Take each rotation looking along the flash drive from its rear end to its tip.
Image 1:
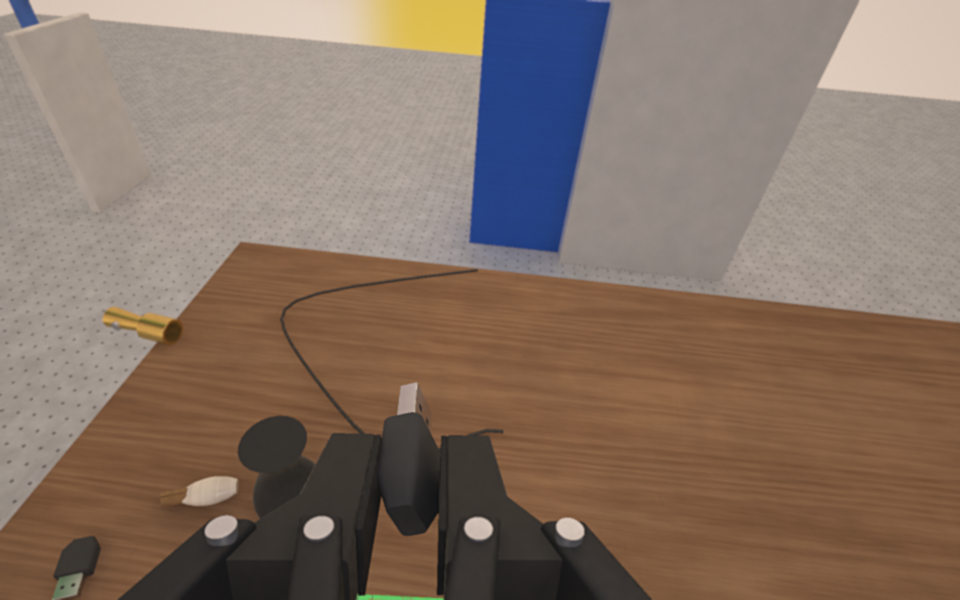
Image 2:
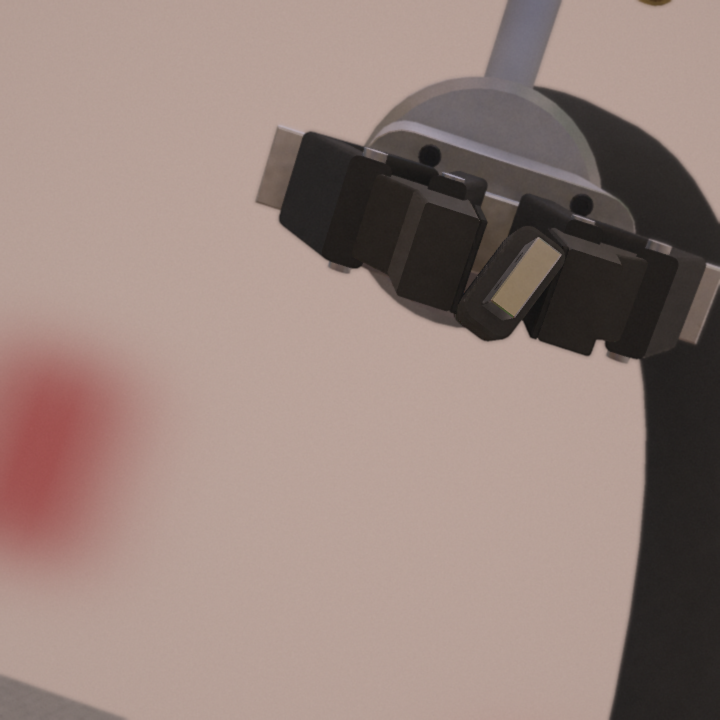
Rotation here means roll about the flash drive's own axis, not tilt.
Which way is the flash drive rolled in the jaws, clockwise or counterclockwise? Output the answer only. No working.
Counterclockwise
